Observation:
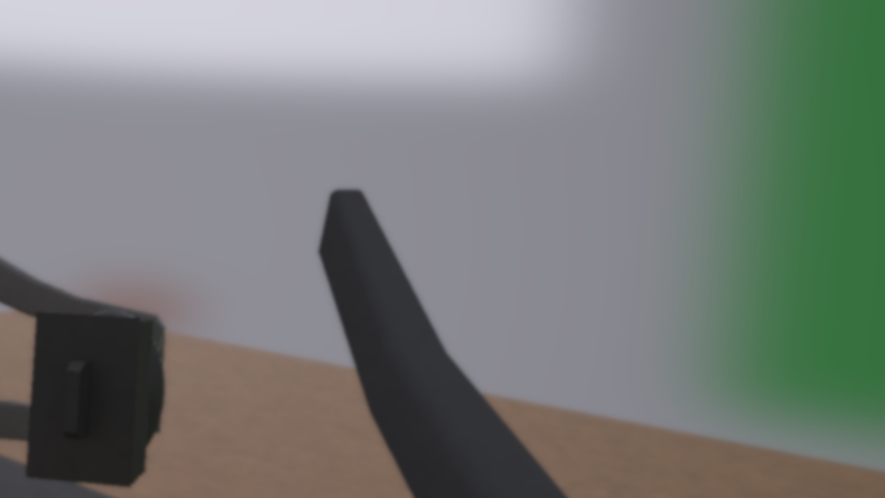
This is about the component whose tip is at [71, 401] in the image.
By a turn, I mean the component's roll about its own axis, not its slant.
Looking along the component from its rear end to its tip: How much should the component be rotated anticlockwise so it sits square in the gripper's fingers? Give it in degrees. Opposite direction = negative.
+10
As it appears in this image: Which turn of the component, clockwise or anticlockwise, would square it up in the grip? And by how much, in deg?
clockwise, 10°
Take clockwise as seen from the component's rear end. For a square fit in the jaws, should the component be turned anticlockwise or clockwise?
anticlockwise
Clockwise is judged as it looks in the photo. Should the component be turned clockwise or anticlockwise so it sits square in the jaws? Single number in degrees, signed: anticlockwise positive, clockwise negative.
-10
